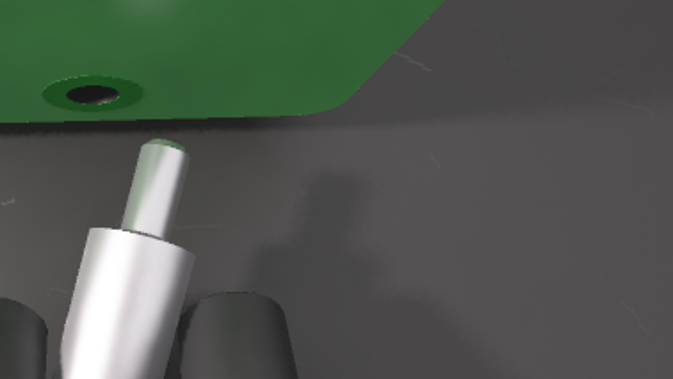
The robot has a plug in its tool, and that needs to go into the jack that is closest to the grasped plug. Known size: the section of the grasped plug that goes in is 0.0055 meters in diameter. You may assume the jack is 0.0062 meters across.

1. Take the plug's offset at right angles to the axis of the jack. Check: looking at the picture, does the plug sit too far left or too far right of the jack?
Too far right

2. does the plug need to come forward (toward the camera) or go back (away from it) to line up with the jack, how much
back, 4.8 mm

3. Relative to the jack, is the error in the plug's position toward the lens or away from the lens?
Toward the lens

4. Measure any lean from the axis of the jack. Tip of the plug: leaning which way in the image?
Right

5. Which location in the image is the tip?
(167, 145)

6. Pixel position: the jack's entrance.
(92, 94)

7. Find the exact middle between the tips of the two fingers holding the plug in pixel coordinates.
(112, 321)

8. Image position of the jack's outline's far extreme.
(94, 103)

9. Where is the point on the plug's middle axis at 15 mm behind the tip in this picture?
(133, 279)

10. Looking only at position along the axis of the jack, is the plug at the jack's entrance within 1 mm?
no

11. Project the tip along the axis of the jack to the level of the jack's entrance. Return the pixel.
(166, 76)
